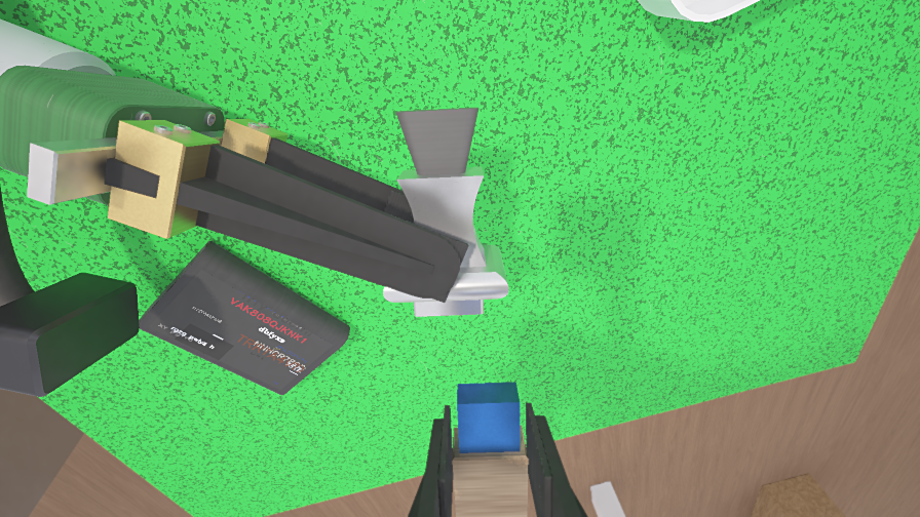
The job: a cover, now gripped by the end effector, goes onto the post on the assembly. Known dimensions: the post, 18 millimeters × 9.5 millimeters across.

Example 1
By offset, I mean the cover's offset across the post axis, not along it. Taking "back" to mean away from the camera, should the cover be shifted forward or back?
forward
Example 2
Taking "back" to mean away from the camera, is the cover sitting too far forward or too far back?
too far back
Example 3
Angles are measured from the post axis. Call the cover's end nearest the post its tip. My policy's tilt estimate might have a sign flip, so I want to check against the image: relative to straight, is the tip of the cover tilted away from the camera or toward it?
The tip is tilted away from the camera.
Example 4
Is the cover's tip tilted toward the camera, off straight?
No.
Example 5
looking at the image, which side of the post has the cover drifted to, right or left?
left
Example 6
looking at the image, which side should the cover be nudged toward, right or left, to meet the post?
right
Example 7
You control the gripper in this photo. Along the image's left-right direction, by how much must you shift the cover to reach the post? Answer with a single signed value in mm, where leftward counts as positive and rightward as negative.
-11.3 mm
